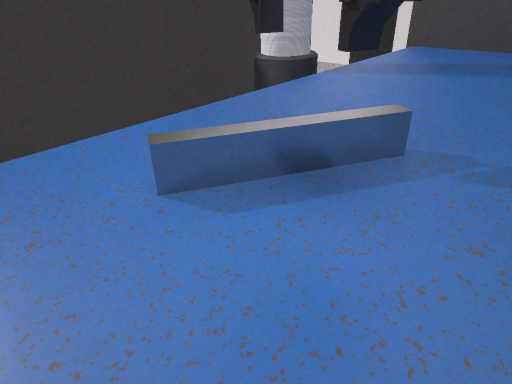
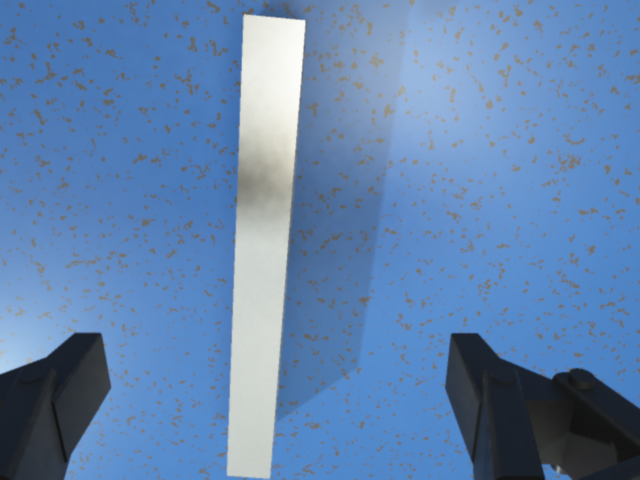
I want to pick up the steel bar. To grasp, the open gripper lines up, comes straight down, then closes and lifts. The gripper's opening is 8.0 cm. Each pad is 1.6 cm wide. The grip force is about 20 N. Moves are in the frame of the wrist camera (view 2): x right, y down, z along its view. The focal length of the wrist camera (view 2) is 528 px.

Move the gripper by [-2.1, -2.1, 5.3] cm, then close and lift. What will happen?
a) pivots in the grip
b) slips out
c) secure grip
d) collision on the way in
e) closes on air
c

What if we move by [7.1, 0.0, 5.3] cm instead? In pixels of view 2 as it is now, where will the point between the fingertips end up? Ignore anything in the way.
[501, 325]

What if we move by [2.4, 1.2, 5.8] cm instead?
[359, 358]

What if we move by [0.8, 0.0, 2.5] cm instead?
[311, 341]

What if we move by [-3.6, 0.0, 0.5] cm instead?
[129, 357]
